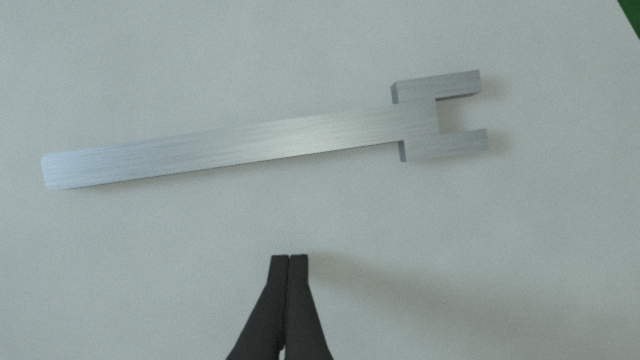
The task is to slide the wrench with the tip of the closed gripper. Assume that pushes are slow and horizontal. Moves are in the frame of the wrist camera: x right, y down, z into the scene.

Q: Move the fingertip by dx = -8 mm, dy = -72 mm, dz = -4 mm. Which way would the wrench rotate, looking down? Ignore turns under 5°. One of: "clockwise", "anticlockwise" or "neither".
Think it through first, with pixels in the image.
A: The push goes from (290, 263) to (270, 86).
In the image, it goes mostly up.
The center of mass is at (287, 139).
The push's line passes left of the center of mass.
Pushing up, left of the center of mass, turns it clockwise.
Answer: clockwise

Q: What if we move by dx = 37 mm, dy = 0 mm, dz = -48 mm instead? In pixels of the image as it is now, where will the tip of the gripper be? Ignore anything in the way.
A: (413, 314)

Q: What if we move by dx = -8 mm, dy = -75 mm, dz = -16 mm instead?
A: (263, 67)

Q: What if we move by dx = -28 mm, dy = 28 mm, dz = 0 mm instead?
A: (222, 332)

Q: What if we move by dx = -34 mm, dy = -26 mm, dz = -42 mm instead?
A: (152, 210)

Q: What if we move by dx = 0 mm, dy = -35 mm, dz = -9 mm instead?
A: (287, 180)
